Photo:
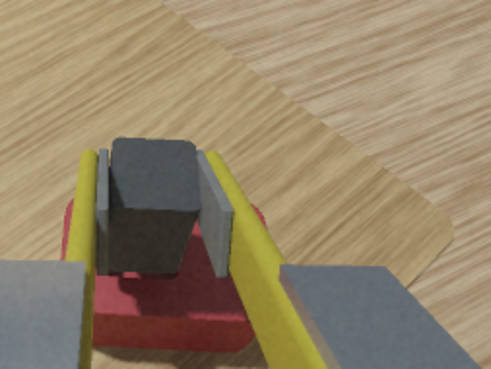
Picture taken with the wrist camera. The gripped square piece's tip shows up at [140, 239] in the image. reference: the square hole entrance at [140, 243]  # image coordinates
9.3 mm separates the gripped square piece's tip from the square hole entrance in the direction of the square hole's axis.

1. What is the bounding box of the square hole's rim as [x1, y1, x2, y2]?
[100, 208, 179, 280]
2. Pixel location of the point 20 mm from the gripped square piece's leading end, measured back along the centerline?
[149, 197]
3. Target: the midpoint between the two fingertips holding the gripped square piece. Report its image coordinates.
[149, 176]
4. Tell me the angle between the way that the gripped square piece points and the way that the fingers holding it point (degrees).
55
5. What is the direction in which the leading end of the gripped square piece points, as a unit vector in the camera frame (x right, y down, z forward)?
[-0.05, 0.59, 0.81]
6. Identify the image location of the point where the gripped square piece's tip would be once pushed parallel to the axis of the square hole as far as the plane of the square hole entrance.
[137, 255]
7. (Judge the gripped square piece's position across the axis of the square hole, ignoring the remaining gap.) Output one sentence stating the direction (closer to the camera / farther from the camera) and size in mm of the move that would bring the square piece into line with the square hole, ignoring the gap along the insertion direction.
Move it 3.8 mm farther from the camera.
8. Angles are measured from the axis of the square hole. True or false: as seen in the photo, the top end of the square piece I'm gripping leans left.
False
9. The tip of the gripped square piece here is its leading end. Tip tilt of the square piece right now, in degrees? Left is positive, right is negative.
+2°
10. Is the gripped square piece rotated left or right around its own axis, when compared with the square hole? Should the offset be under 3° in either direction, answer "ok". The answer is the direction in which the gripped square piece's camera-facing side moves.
ok
